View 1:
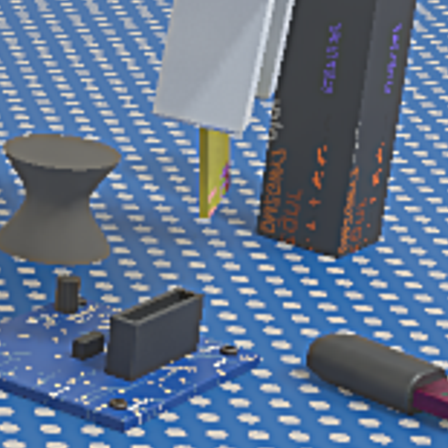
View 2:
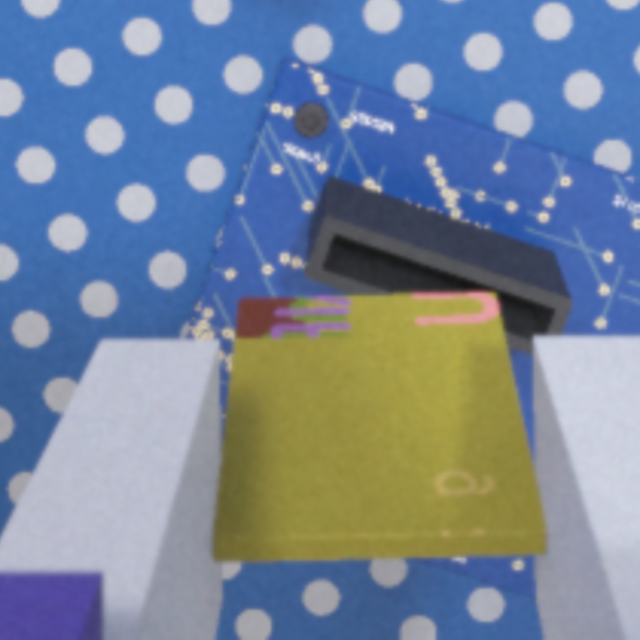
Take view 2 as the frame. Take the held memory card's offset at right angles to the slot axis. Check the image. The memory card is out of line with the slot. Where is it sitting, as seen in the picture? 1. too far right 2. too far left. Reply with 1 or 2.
2
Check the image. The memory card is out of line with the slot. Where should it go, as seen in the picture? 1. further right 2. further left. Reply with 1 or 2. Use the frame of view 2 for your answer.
1
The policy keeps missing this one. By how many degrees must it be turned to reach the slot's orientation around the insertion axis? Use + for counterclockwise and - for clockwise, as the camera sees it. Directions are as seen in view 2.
-20°
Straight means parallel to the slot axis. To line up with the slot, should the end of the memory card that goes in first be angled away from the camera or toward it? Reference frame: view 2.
away
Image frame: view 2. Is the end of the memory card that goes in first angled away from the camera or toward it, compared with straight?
toward
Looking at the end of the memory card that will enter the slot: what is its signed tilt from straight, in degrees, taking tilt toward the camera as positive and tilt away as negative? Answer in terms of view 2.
7°
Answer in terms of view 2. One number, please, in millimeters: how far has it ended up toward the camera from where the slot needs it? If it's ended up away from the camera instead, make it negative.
+9.3 mm
